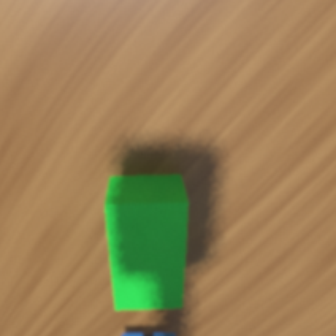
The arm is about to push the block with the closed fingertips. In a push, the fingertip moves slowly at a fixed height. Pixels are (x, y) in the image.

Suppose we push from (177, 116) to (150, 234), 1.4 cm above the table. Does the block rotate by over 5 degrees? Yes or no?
No
